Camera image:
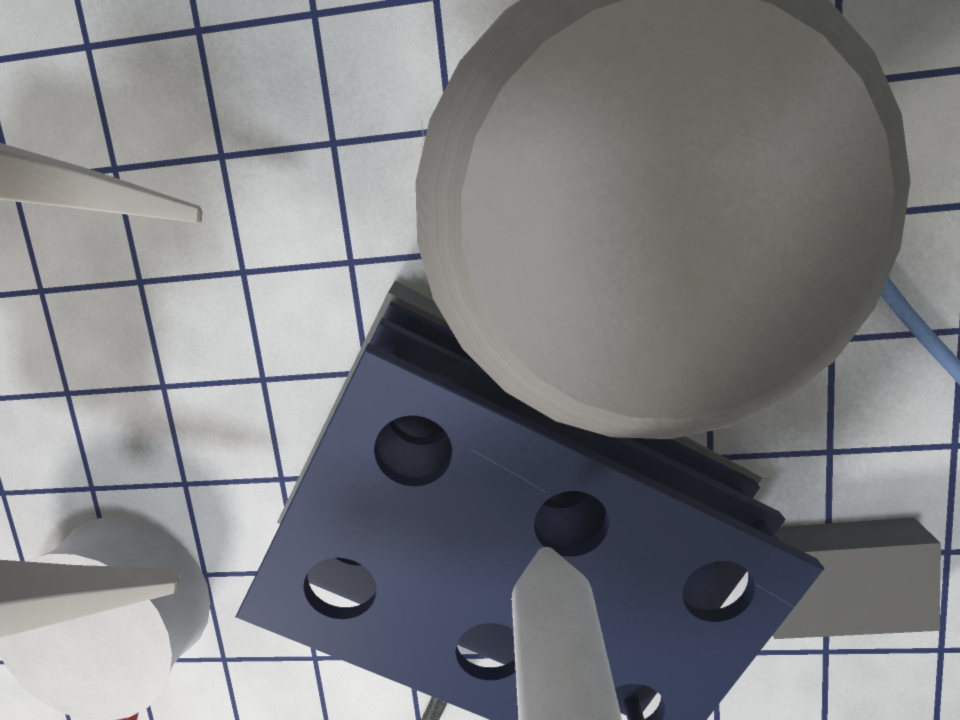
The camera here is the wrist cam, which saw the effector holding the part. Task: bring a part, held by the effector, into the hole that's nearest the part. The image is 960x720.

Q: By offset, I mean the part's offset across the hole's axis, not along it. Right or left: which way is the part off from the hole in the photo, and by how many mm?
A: Left, 7.2 mm
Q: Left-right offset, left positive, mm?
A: 7.2 mm
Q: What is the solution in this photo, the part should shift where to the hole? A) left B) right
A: B
